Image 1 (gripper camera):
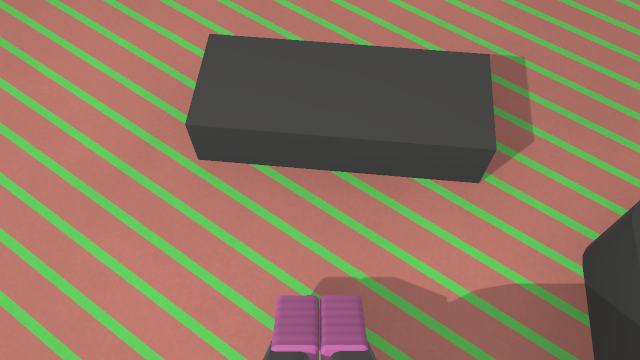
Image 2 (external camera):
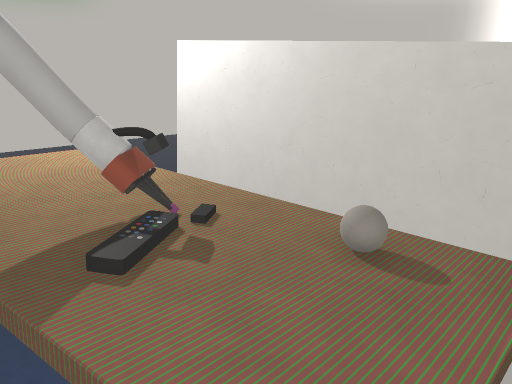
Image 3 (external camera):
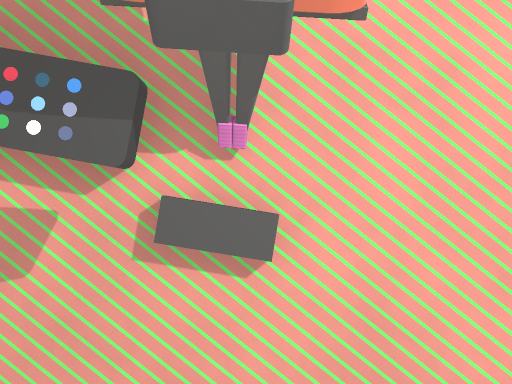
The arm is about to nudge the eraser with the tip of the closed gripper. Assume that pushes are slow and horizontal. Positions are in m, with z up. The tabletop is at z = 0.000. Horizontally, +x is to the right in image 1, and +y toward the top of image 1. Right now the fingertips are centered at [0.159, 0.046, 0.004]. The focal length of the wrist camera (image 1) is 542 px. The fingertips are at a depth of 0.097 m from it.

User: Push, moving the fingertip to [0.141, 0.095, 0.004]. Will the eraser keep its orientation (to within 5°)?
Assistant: No.

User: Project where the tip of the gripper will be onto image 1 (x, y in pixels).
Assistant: [239, 98]

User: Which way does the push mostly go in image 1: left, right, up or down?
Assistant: up

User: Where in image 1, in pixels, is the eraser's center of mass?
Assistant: [342, 107]

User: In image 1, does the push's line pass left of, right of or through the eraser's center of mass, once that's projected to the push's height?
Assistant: Left of it

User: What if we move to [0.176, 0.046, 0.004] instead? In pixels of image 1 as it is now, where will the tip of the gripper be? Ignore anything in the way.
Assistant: [411, 316]

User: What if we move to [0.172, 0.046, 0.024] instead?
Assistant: [402, 280]

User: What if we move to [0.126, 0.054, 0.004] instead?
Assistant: [137, 276]
